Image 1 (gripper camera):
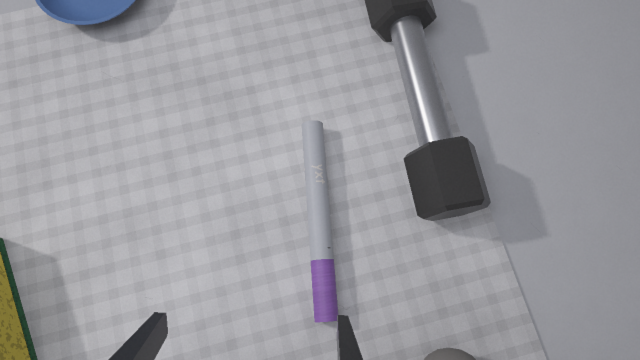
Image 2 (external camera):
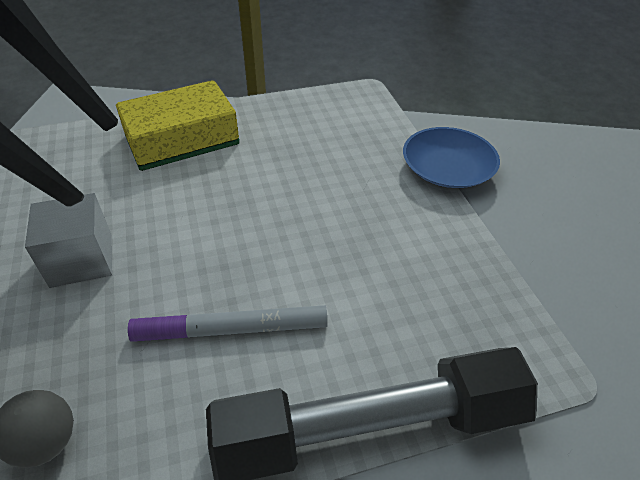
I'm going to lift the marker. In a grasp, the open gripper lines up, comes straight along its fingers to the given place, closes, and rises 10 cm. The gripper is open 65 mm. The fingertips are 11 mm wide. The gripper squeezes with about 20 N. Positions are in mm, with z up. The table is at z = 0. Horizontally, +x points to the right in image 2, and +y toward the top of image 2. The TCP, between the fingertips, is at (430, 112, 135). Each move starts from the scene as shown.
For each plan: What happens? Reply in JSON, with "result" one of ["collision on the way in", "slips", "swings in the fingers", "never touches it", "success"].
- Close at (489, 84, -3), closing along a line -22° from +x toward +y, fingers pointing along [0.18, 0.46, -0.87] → {"result": "collision on the way in"}
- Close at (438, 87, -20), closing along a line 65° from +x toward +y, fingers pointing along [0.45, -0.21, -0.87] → {"result": "collision on the way in"}
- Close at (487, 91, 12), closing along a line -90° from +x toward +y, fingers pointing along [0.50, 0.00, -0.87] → {"result": "success"}
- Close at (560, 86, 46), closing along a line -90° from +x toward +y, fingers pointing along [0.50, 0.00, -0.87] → {"result": "never touches it"}
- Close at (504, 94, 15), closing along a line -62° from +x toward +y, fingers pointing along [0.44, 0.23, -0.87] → {"result": "slips"}
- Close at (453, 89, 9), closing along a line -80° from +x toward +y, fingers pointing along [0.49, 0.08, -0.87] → {"result": "success"}
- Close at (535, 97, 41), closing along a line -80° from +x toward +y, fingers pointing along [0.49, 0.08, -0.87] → {"result": "never touches it"}
